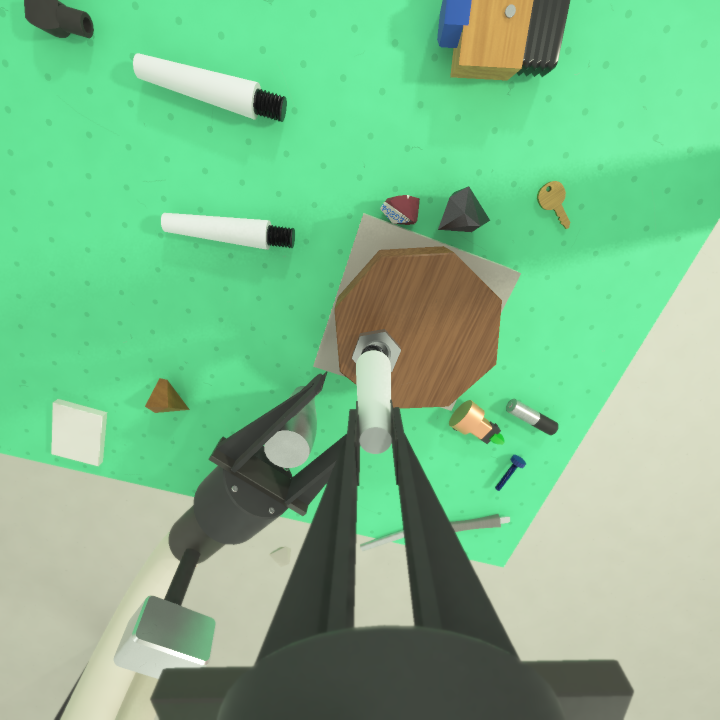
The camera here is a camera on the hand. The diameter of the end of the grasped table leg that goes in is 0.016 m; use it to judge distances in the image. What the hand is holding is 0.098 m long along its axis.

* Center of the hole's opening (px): (376, 354)
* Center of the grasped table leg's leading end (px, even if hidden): (372, 355)
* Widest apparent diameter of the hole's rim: 24 px
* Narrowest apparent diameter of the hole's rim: 23 px
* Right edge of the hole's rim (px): (388, 353)
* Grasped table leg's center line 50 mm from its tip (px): (373, 389)
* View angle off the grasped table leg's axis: 22 degrees
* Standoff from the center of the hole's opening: 9.5 mm
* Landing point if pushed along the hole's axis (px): (372, 349)

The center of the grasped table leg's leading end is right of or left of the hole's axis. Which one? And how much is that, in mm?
Left, 2.4 mm

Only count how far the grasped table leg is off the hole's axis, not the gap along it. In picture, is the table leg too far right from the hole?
No

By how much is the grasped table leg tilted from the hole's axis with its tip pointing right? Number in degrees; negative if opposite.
0

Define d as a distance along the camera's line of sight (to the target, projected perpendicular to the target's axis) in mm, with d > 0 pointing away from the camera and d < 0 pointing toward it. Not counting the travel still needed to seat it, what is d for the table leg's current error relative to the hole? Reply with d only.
-3.5

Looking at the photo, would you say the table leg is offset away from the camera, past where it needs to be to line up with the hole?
No
